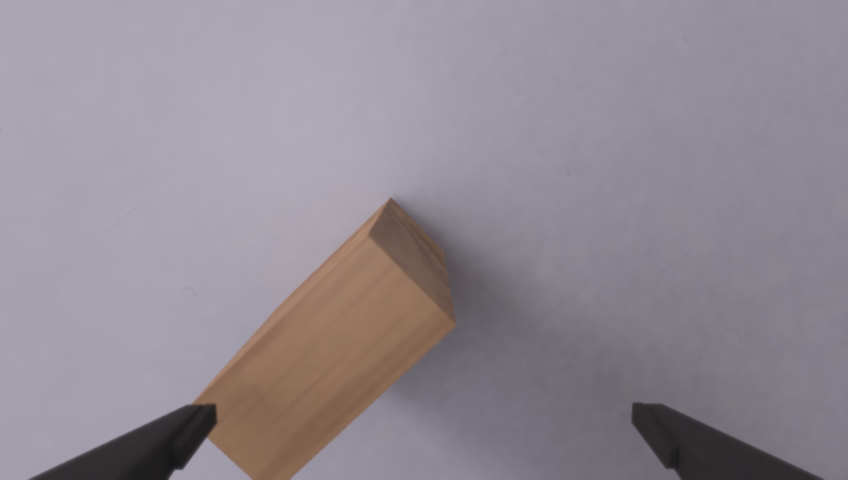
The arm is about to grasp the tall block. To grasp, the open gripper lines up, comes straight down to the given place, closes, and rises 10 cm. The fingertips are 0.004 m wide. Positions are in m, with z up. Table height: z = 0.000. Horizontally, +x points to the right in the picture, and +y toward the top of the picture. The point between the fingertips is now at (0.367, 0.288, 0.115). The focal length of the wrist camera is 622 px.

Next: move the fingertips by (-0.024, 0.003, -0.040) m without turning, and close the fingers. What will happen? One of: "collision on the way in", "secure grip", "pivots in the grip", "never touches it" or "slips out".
secure grip

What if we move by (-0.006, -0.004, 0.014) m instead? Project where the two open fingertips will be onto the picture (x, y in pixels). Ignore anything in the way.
(160, 468) and (622, 467)

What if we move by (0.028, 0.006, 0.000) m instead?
(362, 384) and (778, 384)

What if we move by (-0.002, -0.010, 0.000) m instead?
(209, 461) and (617, 460)

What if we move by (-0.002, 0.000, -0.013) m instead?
(230, 386) and (603, 385)
